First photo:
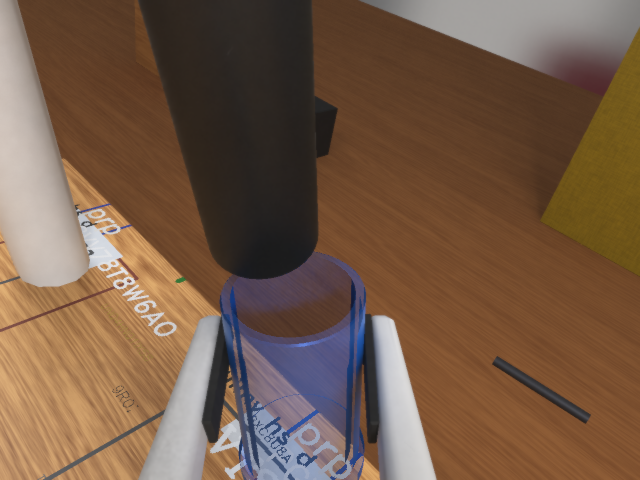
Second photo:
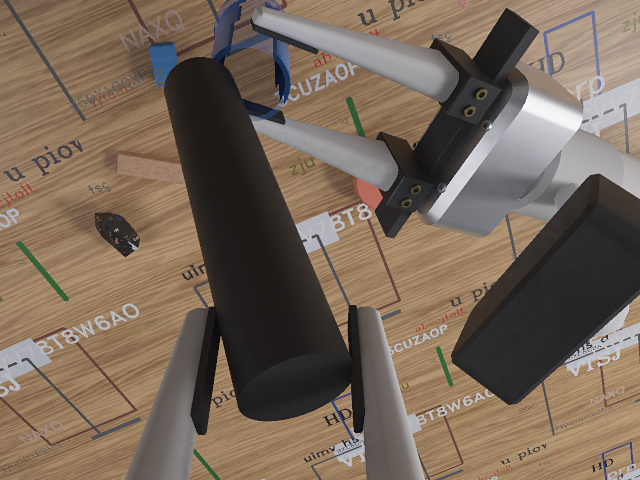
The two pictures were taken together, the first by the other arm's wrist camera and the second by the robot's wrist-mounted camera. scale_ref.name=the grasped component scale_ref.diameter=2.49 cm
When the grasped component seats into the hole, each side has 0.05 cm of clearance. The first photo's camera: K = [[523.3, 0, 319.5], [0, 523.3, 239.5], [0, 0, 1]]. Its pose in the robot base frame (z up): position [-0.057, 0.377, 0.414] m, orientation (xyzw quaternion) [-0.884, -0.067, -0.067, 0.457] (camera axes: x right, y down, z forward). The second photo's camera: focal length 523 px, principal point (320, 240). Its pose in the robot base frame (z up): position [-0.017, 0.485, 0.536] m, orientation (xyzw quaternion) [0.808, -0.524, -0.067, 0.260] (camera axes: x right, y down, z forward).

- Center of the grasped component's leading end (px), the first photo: (263, 234)
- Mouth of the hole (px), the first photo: (293, 292)
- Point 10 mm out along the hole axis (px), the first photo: (290, 252)
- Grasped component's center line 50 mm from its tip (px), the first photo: (230, 22)
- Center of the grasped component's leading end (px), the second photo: (200, 90)
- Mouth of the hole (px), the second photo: (249, 83)
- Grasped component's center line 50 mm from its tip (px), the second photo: (228, 177)
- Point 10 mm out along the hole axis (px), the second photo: (248, 95)
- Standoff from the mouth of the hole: 3.9 mm
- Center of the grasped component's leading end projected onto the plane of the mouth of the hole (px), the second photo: (201, 85)
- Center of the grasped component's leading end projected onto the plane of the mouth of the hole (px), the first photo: (264, 248)
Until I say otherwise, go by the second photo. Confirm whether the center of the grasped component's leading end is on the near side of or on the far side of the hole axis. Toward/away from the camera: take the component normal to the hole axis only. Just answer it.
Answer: Far side
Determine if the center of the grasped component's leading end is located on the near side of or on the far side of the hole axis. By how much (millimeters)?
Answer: Far side, 4.4 mm
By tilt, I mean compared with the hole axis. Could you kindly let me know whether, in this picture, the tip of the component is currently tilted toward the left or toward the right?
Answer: The tip is tilted toward the left.
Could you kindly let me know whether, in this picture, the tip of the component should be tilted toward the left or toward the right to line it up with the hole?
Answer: The tip should be tilted toward the right.
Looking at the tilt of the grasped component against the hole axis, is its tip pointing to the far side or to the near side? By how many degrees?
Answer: Near side, 2.9°
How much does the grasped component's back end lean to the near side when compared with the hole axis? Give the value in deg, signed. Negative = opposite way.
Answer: -2.9
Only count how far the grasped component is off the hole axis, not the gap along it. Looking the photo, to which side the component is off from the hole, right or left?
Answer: Left
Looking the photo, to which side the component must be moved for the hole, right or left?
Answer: Right
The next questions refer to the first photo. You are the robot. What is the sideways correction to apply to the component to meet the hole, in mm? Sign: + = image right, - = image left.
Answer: +5.4 mm
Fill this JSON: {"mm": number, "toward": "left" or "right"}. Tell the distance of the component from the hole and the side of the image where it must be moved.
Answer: {"mm": 5.4, "toward": "right"}
